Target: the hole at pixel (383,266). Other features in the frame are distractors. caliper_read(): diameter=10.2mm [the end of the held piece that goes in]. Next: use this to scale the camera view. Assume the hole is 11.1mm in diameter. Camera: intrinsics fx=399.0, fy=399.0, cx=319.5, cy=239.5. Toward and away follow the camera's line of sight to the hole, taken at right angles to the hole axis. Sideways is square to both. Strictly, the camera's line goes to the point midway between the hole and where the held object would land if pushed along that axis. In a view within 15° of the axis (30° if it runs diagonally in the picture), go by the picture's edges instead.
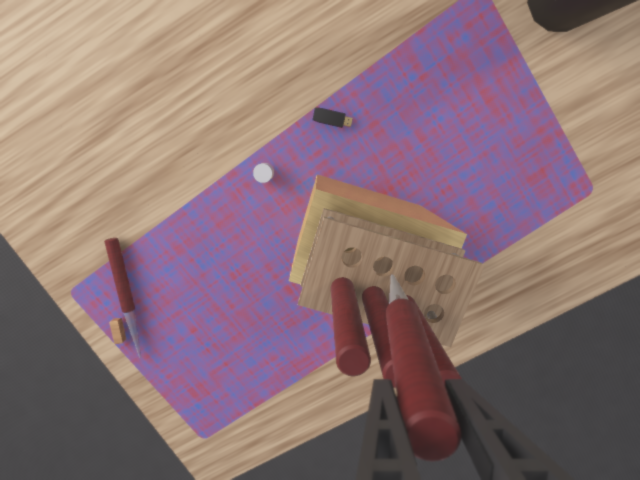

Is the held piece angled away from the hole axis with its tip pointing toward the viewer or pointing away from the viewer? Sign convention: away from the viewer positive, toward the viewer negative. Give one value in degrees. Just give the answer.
5
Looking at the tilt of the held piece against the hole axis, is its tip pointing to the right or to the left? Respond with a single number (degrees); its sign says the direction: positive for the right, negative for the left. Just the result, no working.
4
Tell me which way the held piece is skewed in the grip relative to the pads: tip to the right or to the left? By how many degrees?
Right, 6 degrees
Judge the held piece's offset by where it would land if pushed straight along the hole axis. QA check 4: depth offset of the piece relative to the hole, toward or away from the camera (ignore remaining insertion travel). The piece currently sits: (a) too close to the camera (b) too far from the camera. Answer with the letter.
b
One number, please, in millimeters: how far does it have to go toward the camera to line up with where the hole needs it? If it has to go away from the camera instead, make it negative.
+6.5 mm
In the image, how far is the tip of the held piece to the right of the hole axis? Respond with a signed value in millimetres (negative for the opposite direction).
1.8
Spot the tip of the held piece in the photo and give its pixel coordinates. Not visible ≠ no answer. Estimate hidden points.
x=392, y=276
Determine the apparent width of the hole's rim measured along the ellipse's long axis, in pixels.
21 px
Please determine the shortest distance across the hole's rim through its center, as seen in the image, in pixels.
20 px
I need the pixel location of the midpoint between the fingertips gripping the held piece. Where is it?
x=417, y=389
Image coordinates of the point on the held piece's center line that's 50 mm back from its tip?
x=400, y=310
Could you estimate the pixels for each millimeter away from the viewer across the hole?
1.8
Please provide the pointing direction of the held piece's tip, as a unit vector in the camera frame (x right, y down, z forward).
[0.11, -0.19, 0.98]
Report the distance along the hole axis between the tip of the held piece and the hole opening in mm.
1.6 mm
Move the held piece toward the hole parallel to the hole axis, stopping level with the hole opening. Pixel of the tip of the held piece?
x=392, y=275
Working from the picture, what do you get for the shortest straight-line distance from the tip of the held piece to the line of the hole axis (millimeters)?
6.8 mm
